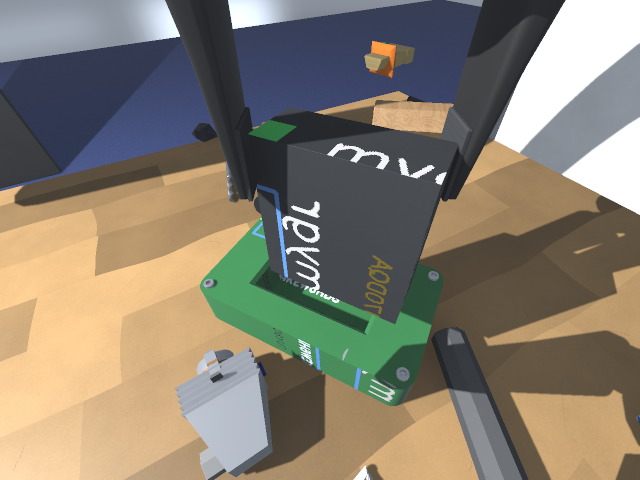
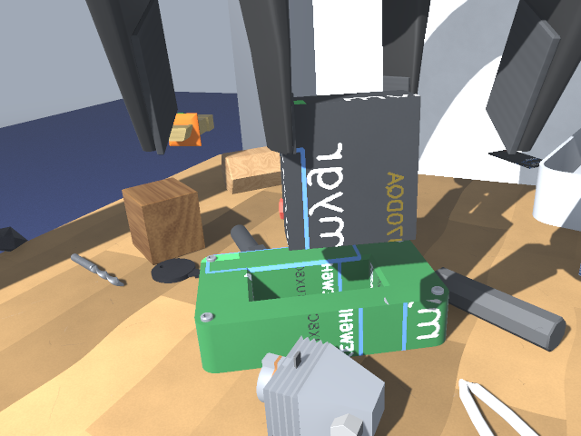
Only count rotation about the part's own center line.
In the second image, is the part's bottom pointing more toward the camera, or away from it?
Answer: away

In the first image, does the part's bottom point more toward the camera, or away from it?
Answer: away

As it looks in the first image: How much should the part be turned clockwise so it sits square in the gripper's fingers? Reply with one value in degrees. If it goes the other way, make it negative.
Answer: -28
